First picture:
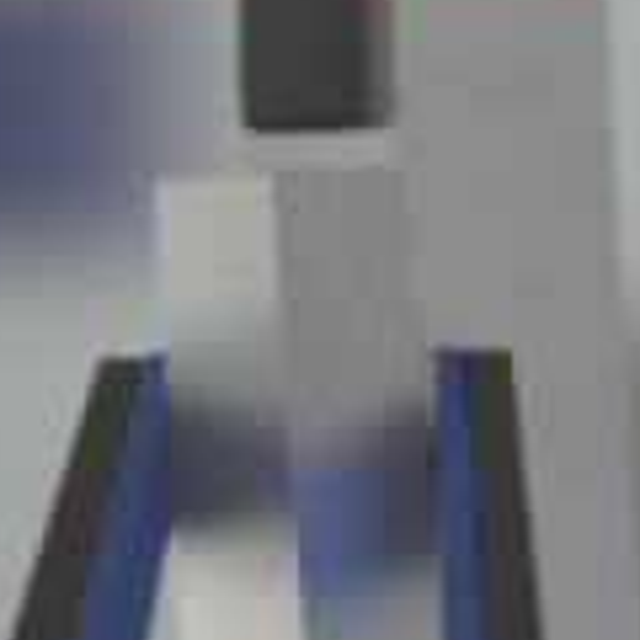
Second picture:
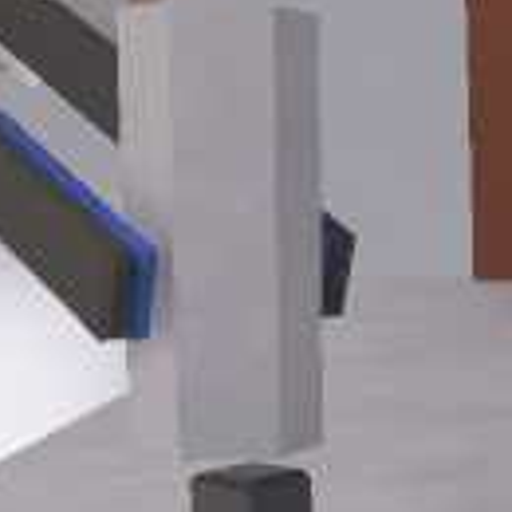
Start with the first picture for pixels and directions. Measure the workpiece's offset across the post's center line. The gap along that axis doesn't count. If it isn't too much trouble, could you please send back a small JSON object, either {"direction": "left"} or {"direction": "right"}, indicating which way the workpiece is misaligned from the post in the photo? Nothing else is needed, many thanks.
{"direction": "left"}
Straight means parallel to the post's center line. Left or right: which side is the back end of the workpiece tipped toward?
Right
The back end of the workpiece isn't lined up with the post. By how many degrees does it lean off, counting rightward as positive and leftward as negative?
+3°
